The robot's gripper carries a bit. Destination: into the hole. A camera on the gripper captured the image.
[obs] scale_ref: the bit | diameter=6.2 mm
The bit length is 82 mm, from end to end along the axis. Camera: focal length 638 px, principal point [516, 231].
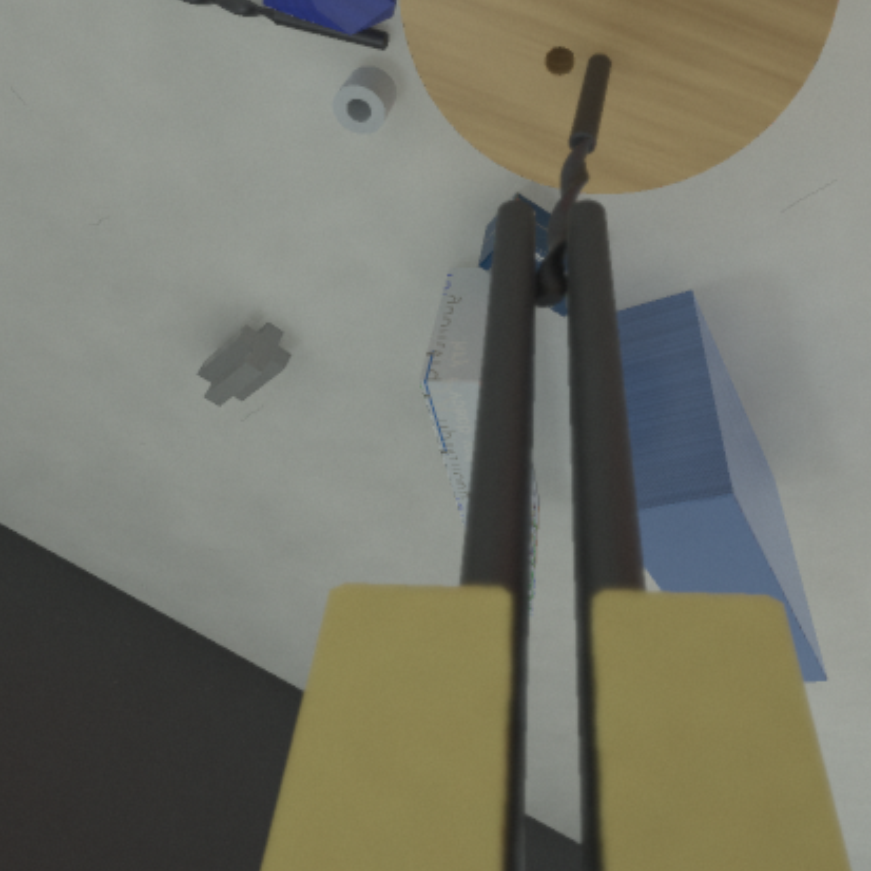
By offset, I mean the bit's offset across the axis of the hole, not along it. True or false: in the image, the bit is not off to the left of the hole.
True
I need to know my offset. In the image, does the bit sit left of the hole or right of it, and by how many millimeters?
Right of it, 10.4 mm
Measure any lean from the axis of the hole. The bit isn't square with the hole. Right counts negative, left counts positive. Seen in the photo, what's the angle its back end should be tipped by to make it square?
-6.9°
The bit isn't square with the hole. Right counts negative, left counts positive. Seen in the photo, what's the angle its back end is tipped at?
6.9°
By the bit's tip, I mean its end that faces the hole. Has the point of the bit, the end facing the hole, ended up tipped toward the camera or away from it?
Toward the camera
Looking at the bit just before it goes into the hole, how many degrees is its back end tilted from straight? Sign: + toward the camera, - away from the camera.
-6.9°
